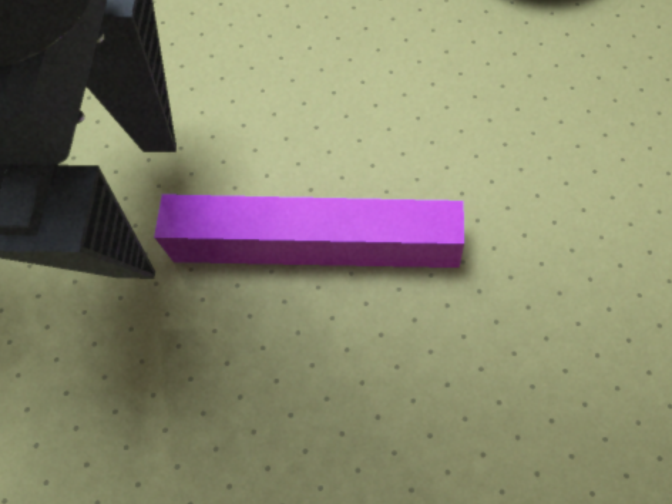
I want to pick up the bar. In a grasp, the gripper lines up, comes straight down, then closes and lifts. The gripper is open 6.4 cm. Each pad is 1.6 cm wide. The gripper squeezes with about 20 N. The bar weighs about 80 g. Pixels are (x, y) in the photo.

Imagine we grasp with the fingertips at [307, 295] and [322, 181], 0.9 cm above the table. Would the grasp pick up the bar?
Yes.
